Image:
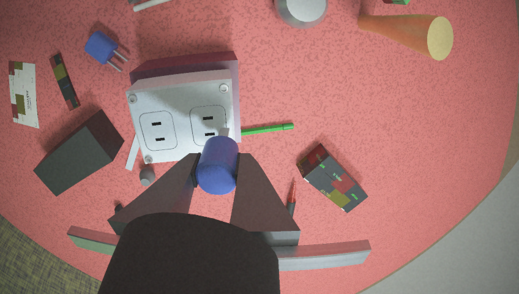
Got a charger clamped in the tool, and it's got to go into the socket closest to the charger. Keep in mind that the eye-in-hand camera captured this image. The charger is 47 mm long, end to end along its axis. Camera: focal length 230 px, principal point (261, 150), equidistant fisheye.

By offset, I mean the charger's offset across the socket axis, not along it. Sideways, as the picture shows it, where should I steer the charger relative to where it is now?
Further left

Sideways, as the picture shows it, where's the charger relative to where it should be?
Too far right

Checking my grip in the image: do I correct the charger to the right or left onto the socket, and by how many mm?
Left, 11.8 mm

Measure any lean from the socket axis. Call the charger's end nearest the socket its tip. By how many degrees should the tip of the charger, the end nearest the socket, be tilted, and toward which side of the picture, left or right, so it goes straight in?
10° to the left

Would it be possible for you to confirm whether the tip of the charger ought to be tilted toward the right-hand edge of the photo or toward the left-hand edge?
It ought to be tilted toward the left-hand edge.

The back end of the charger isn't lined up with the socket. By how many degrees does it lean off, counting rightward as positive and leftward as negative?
-10°

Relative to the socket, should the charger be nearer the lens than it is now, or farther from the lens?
Nearer
